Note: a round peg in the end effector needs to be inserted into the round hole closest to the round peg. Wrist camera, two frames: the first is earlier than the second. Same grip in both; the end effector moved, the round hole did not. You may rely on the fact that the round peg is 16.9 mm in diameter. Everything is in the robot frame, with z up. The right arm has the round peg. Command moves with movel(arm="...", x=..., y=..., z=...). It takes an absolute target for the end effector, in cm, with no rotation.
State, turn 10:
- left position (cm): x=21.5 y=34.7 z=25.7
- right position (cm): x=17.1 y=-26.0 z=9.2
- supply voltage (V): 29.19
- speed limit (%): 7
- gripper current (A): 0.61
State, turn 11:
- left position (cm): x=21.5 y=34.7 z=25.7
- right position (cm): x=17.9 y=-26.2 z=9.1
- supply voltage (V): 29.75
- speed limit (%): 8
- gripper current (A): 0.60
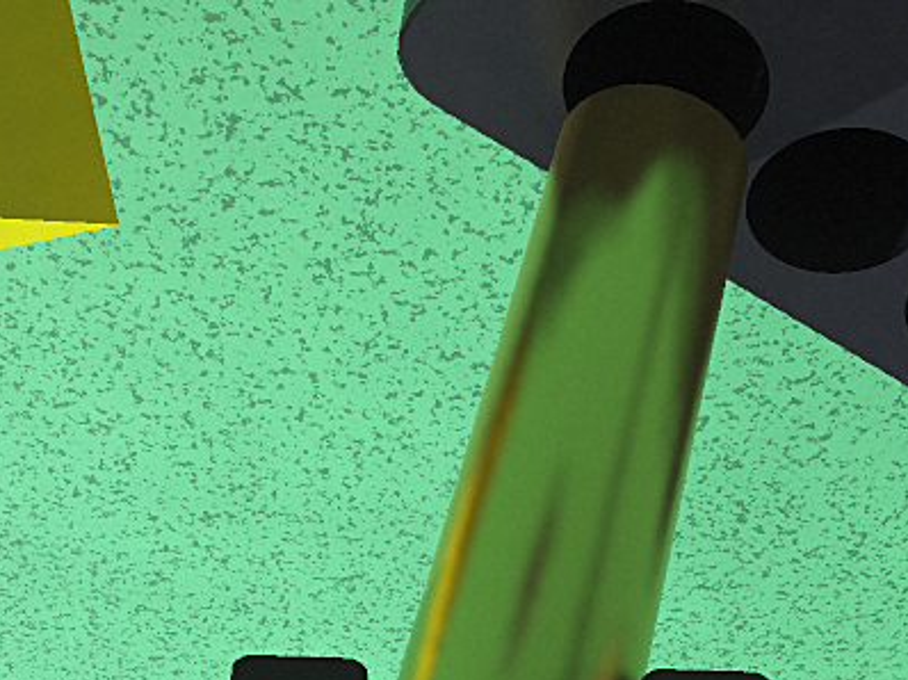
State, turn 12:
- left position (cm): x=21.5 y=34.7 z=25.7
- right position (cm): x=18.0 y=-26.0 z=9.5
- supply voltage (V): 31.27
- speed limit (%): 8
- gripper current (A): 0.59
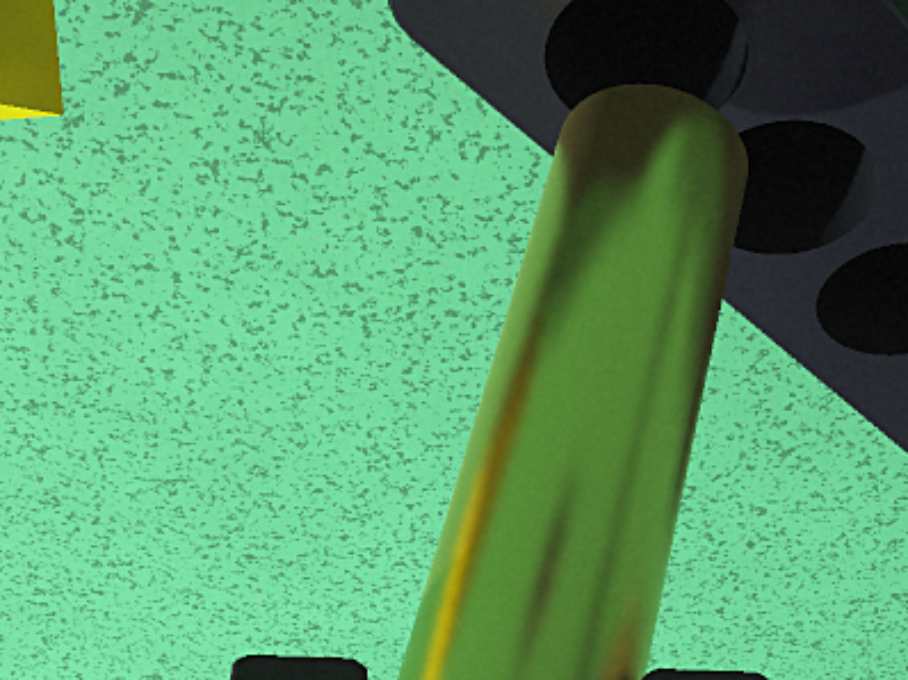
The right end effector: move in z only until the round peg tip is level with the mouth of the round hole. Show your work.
Now at x=18.0 y=-26.0 z=9.5
Move by x=0.0 y=0.0 z=-0.8
x: 18.0 + 0.0 = 18.0
y: -26.0 + 0.0 = -26.0
z: 9.5 - 0.8 = 8.7
Answer: movel(arm="right", x=18.0, y=-26.0, z=8.7)
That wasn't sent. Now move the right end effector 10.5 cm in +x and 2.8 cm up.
movel(arm="right", x=28.5, y=-26.0, z=12.3)
